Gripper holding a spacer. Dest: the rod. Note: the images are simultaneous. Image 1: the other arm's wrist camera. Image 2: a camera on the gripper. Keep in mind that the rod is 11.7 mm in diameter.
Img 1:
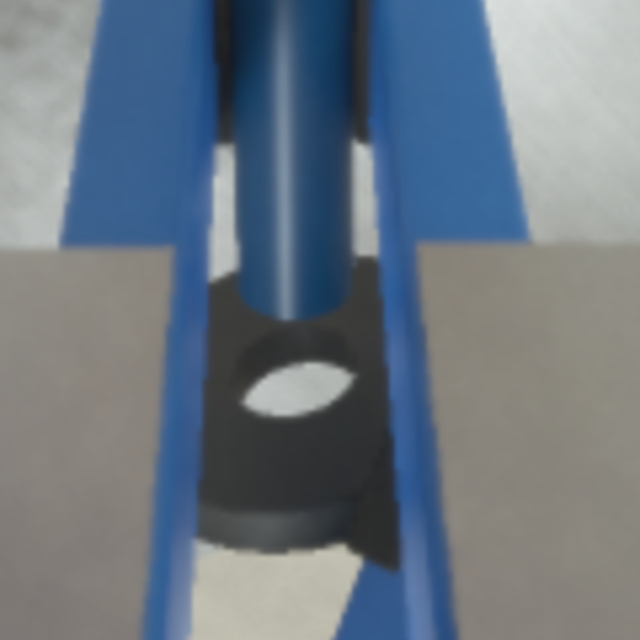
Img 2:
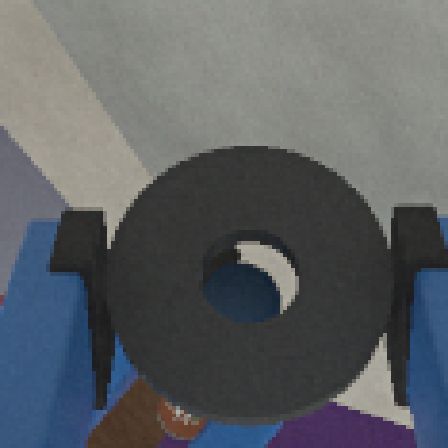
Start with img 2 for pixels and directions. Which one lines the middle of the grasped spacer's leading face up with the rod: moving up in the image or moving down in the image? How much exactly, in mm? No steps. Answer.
0 mm
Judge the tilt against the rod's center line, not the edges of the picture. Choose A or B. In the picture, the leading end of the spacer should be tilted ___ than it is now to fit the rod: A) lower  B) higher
B
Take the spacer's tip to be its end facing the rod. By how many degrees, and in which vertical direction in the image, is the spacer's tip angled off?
6° down
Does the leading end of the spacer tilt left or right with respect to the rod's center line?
Right
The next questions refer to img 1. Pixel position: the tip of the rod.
(295, 282)
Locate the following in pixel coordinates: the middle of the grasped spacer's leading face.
(293, 369)
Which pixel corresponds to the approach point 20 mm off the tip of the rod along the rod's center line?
(297, 436)
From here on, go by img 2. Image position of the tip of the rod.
(241, 301)
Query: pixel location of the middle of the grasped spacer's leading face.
(249, 288)
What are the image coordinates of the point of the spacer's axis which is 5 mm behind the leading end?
(249, 275)
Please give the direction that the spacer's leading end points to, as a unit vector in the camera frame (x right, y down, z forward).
[0.01, 0.39, 0.92]
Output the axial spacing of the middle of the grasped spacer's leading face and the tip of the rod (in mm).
11 mm
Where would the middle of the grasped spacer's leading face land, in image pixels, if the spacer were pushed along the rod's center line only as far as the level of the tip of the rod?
(241, 304)
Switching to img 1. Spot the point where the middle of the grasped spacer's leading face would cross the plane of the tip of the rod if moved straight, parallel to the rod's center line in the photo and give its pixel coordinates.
(292, 284)
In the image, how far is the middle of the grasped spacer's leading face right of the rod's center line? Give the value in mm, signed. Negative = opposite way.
0
